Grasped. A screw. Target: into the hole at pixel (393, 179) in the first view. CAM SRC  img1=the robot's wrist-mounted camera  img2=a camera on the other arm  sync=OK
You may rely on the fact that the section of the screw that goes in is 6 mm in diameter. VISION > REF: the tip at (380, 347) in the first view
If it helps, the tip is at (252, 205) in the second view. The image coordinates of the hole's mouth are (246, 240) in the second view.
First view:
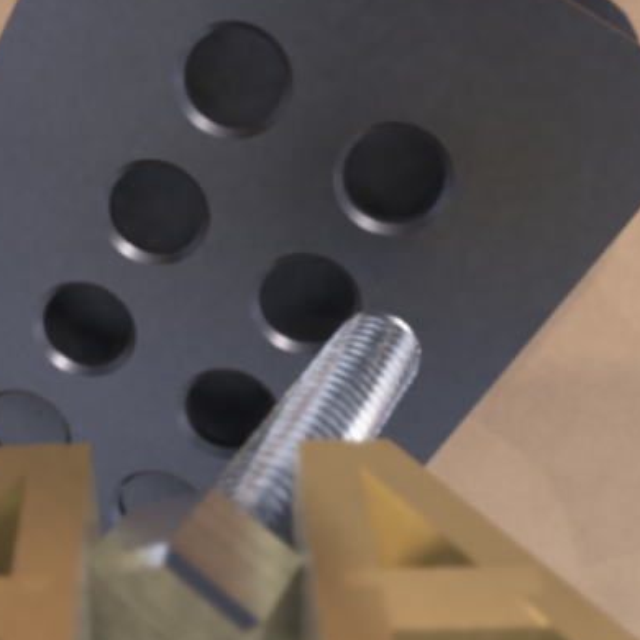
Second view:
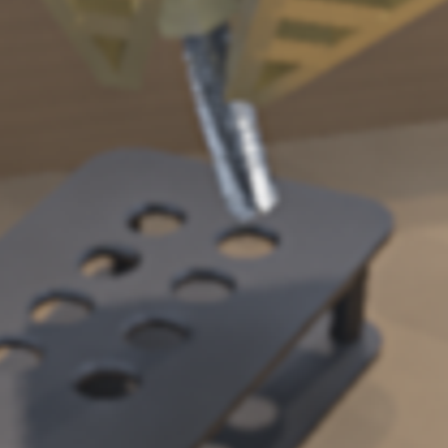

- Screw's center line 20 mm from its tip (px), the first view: (263, 508)
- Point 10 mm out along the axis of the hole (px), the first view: (388, 230)
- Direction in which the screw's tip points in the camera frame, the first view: [0.44, -0.37, 0.82]
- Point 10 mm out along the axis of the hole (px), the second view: (249, 170)
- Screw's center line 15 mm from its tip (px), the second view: (223, 98)
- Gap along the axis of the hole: 9.9 mm
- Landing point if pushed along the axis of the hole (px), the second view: (249, 274)
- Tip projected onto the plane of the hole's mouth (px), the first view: (385, 287)
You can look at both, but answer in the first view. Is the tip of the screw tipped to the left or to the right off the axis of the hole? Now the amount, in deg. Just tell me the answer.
Right, 16°
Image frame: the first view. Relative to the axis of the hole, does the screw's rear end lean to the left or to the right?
Left
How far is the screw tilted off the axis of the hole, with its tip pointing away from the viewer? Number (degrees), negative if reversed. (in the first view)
-1
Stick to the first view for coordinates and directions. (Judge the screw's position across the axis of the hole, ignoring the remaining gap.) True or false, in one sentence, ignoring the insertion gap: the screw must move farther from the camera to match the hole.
False, it must not move farther from the camera.
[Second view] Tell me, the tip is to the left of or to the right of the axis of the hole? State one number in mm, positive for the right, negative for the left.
+0.6
